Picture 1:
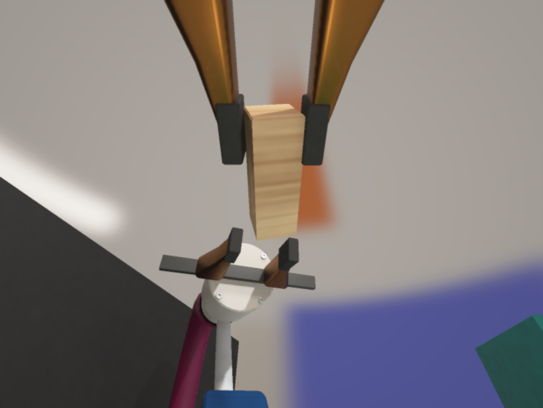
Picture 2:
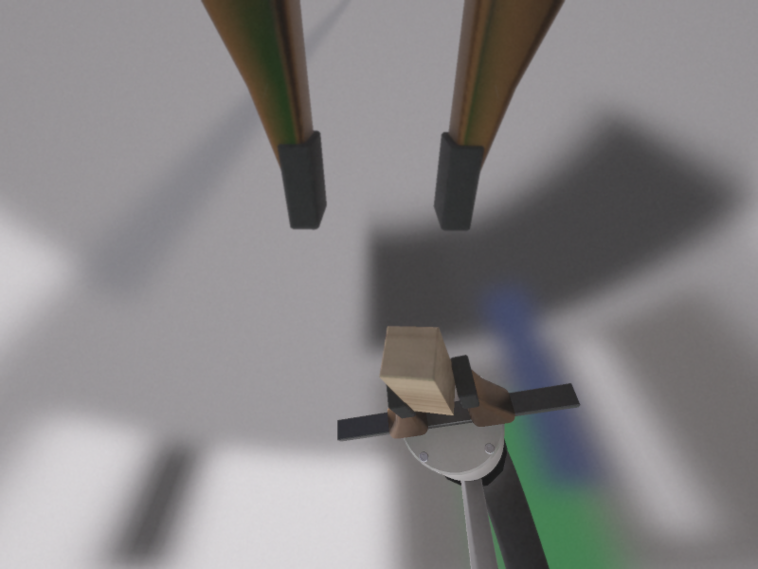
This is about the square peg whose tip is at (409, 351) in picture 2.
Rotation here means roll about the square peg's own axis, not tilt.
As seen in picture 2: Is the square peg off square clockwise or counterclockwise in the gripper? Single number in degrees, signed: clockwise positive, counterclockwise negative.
15
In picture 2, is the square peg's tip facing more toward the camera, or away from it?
toward
